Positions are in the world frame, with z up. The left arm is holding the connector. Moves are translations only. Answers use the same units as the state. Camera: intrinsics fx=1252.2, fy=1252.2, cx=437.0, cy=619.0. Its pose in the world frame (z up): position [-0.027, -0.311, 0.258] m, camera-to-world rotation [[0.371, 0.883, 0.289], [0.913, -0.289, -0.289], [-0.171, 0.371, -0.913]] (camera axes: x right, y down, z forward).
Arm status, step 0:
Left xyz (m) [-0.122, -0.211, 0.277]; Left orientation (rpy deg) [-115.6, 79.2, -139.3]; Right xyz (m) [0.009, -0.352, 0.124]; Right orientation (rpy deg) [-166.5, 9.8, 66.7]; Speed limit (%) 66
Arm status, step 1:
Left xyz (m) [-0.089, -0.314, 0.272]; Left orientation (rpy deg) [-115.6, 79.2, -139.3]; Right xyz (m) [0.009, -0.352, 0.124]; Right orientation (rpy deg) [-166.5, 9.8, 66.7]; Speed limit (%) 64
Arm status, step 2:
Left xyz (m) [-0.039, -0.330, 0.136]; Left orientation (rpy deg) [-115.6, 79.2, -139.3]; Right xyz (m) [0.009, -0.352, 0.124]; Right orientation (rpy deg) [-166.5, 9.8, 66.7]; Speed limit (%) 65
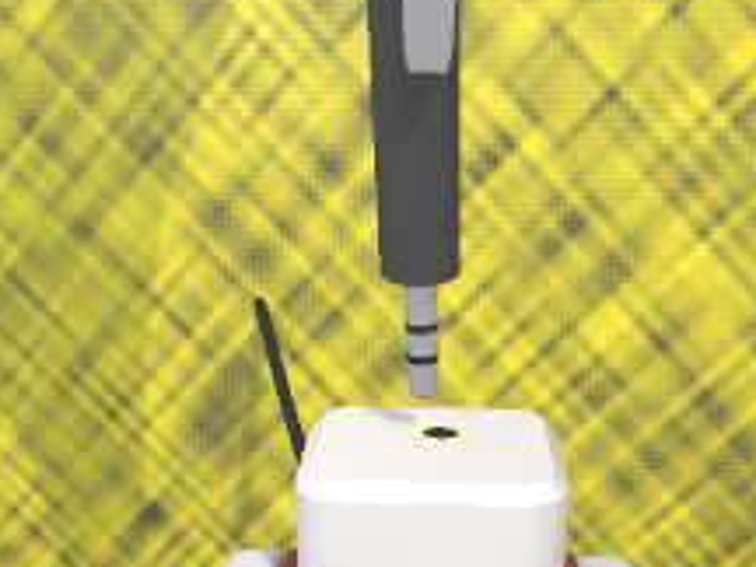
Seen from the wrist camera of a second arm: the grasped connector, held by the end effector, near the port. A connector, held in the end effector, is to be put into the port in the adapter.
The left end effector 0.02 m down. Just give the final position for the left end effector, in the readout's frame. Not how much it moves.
[-0.039, -0.330, 0.116]
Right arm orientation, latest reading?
[-166.5, 9.8, 66.7]
